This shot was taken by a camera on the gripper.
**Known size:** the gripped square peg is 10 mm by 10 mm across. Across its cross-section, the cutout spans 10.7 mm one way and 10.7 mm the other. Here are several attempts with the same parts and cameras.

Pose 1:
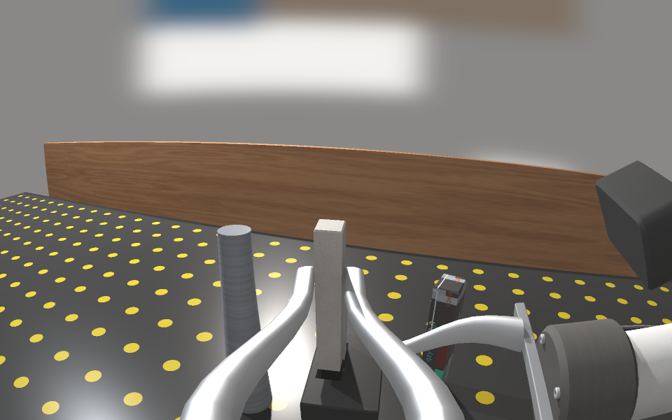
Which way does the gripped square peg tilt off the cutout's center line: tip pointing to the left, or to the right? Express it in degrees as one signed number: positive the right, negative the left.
0
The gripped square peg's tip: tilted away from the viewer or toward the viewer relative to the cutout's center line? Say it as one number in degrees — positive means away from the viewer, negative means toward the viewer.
0
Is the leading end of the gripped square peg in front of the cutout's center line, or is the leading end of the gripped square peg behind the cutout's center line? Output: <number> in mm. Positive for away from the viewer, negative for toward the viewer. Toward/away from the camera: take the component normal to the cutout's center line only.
0
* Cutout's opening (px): (330, 370)
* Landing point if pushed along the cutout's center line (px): (330, 370)
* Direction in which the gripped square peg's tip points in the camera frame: [-0.01, 0.92, 0.39]

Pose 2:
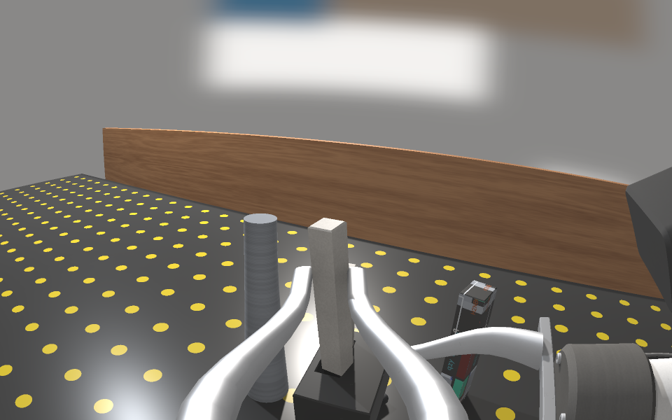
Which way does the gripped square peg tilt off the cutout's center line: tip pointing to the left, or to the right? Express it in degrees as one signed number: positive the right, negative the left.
4
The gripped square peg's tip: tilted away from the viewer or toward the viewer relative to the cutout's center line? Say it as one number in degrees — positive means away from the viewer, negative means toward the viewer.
-3
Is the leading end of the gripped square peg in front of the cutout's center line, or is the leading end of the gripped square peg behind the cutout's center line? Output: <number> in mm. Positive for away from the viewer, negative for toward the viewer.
-1
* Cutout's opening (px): (331, 365)
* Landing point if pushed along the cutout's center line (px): (337, 367)
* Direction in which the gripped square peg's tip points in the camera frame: [0.06, 0.94, 0.34]

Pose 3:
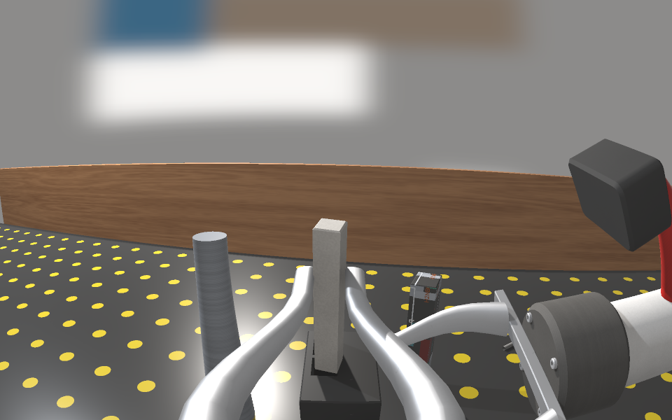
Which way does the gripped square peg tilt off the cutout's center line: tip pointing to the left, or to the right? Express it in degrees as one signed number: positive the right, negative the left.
0
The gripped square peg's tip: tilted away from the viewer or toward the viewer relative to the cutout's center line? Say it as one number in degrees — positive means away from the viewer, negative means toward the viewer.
2
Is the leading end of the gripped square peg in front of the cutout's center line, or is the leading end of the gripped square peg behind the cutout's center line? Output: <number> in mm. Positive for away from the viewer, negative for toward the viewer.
1
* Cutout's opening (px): (324, 366)
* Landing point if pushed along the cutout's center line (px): (329, 365)
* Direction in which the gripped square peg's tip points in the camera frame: [-0.02, 0.93, 0.37]

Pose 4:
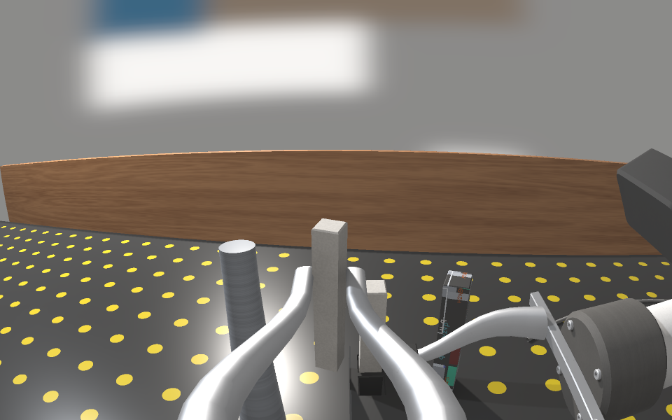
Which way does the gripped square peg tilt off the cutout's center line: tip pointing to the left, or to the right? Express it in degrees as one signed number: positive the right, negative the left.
-2
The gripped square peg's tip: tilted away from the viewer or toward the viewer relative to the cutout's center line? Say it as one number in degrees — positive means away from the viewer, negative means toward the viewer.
0
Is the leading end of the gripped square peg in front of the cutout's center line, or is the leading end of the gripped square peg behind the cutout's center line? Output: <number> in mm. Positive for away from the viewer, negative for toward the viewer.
10
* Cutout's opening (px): (371, 385)
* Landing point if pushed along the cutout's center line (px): (330, 368)
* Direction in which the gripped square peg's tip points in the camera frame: [-0.01, 0.92, 0.39]

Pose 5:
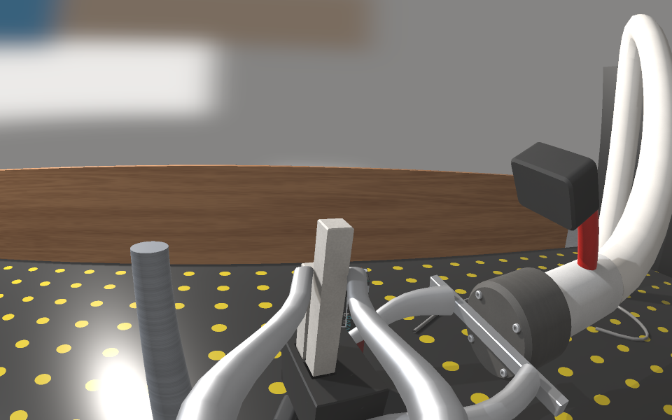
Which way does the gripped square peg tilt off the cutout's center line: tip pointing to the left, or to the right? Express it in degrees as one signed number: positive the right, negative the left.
0
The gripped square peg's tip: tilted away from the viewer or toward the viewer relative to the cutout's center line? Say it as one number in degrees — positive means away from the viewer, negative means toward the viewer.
0
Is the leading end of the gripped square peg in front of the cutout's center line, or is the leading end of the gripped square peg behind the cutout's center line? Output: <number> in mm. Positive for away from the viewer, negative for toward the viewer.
0
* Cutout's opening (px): (319, 368)
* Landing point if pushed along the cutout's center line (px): (319, 368)
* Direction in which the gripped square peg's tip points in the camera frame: [-0.10, 0.94, 0.32]

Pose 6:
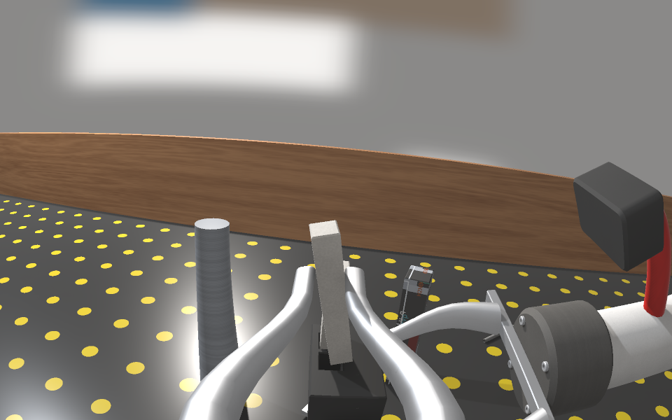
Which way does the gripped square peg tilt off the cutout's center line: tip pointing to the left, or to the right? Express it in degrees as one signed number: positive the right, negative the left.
10
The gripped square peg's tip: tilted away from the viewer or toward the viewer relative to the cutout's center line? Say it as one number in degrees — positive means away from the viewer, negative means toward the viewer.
6
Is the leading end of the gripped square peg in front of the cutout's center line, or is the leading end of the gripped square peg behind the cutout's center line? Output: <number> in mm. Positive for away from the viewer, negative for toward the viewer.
1
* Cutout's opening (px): (331, 361)
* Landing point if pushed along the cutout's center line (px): (339, 360)
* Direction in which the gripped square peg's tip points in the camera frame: [0.09, 0.88, 0.47]

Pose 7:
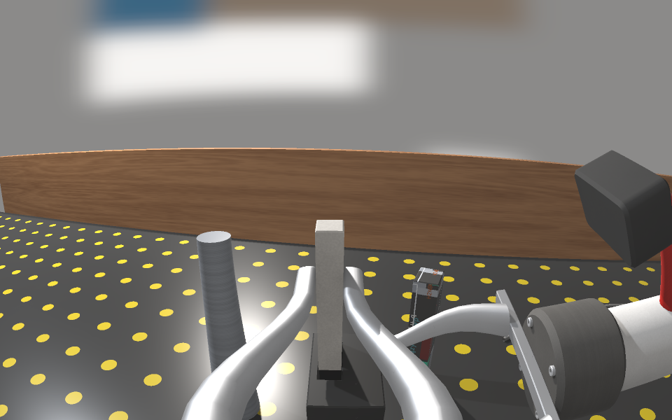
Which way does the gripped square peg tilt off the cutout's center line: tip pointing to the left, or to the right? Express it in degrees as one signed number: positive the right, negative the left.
0
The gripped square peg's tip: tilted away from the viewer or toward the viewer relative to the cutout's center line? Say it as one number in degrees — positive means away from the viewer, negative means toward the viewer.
0
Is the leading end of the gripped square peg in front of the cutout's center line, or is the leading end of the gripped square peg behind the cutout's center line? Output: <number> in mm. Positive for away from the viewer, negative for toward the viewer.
0
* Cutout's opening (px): (330, 370)
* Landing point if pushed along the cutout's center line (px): (330, 370)
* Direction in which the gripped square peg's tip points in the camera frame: [-0.01, 0.92, 0.39]

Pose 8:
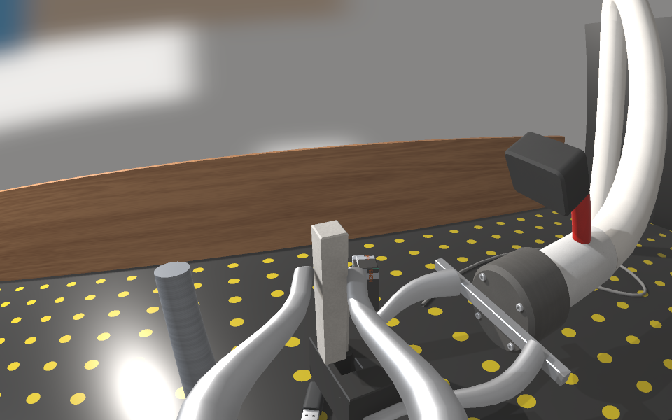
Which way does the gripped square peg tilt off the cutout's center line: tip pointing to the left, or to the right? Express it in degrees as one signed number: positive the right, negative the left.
1
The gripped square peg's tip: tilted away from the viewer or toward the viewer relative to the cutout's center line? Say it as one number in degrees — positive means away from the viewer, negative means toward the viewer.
6
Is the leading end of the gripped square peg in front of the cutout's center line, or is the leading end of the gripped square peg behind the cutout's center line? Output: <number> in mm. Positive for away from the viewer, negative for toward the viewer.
-5
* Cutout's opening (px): (347, 364)
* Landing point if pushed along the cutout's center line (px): (331, 371)
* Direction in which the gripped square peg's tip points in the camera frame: [0.00, 0.87, 0.49]
